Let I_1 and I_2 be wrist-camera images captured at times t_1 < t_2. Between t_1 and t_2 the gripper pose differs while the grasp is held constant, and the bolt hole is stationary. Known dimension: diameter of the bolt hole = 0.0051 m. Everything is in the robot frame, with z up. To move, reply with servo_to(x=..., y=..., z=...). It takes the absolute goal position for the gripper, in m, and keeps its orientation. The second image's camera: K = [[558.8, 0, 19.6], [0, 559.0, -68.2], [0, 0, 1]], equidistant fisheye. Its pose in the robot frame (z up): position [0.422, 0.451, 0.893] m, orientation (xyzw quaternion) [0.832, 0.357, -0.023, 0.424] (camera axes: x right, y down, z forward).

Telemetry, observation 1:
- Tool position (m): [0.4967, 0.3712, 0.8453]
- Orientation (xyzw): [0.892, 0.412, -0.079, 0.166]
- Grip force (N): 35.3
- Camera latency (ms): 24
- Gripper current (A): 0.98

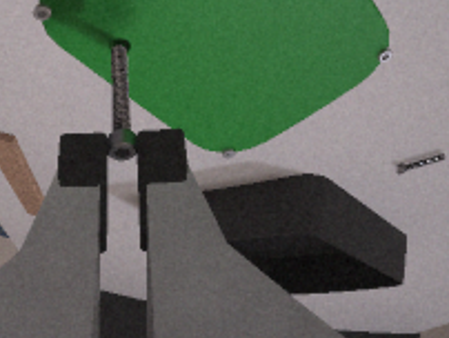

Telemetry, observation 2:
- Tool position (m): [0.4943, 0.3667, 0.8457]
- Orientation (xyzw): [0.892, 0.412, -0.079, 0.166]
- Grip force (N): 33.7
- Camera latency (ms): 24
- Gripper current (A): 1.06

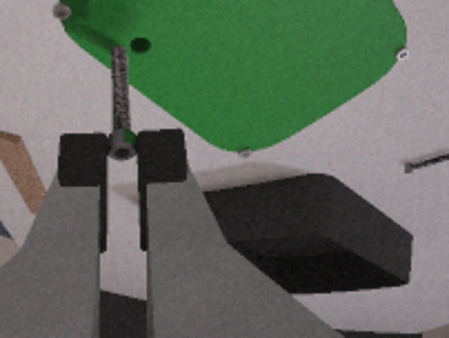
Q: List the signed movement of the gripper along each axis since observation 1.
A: [-0.0024, -0.0045, 0.0004]
